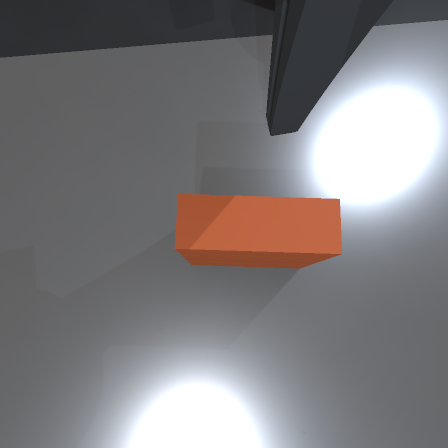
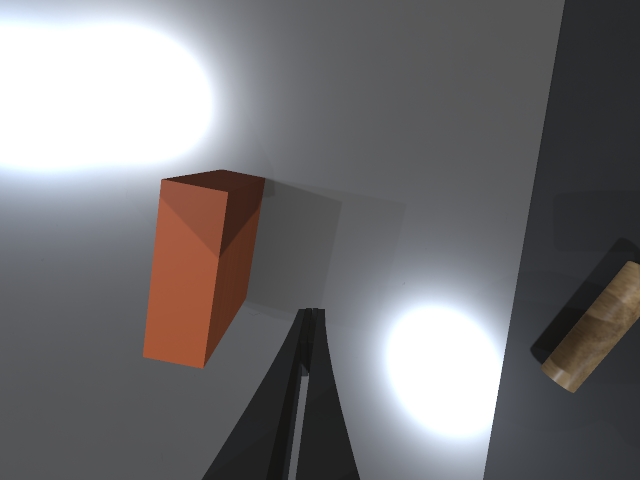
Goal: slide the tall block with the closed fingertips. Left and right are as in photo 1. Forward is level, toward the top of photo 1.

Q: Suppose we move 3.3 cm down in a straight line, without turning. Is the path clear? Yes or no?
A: Yes
